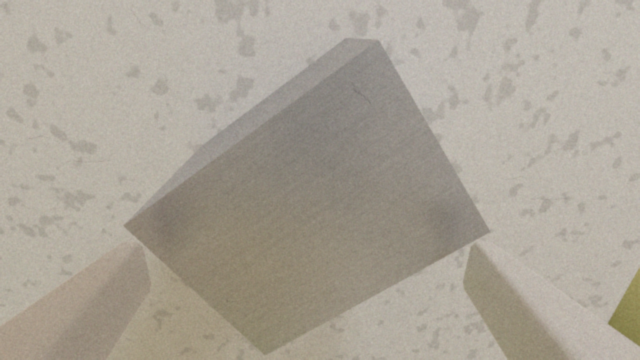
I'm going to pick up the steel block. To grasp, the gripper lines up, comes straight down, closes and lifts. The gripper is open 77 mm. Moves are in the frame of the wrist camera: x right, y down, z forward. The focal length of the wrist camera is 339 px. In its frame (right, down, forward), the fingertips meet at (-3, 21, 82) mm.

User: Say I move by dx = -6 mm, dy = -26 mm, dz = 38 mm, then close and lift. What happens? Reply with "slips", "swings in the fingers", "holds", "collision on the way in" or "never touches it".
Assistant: collision on the way in
